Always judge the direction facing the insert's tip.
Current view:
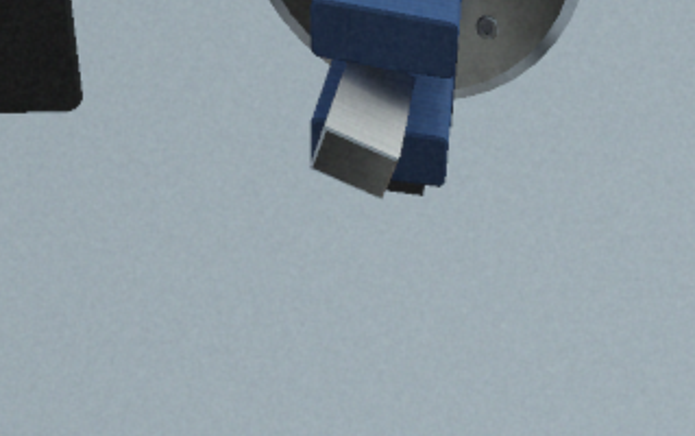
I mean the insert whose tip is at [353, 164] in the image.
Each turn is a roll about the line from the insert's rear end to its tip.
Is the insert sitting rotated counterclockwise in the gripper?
no
